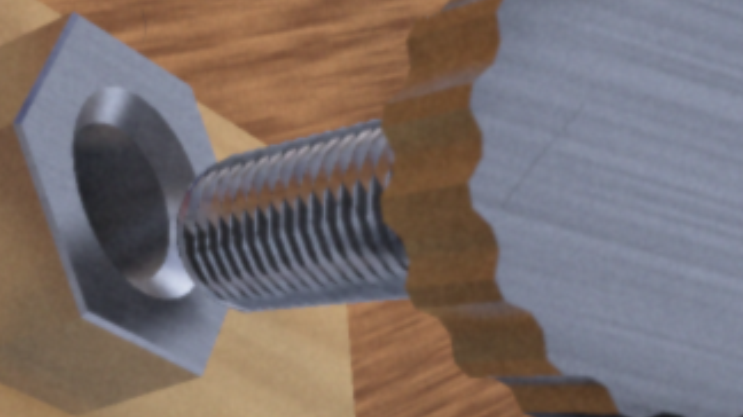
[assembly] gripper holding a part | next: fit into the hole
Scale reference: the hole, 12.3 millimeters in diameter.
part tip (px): [244, 233]
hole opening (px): [142, 192]
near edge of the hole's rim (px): [99, 207]
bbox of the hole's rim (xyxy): [90, 113, 191, 272]
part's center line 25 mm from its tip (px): [423, 203]
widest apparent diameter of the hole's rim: 167 px
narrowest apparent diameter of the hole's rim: 88 px
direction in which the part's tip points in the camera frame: [-0.27, -0.01, 0.96]
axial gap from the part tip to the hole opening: 3 mm
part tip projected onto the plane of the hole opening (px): [209, 246]
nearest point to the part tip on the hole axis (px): [178, 178]
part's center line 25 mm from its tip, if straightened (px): [556, 120]

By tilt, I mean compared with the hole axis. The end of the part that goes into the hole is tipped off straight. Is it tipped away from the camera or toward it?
away

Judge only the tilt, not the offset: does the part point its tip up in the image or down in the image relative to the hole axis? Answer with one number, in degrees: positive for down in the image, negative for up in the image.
-4

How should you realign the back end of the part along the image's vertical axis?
Tilt it up

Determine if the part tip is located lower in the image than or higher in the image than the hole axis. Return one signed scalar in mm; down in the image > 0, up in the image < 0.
+6

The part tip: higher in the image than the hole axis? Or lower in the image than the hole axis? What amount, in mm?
6 mm lower

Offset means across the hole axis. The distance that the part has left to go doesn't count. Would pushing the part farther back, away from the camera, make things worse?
Yes

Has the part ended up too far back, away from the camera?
Yes
